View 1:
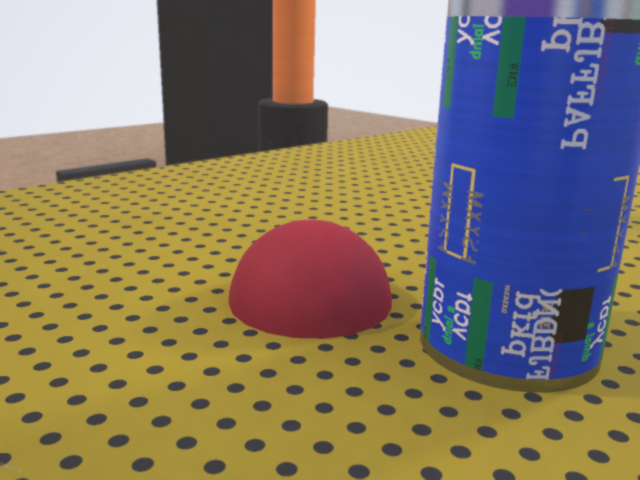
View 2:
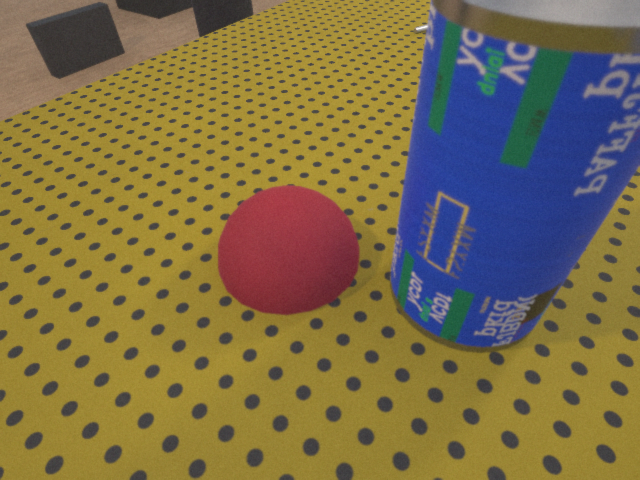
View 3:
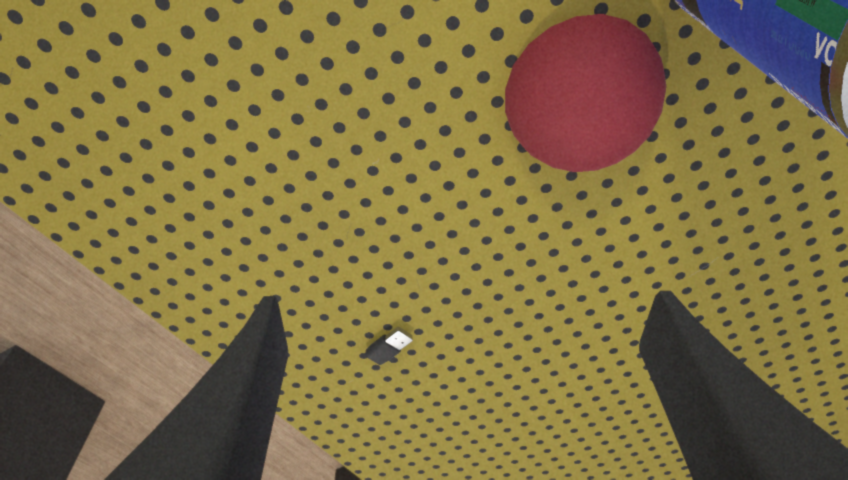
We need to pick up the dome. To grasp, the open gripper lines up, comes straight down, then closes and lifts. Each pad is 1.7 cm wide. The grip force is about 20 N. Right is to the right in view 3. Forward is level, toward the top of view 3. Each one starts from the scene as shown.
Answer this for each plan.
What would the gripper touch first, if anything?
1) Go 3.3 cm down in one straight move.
Nothing
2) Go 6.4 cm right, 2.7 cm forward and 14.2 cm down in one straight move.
The can
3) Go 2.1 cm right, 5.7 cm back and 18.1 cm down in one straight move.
The dome
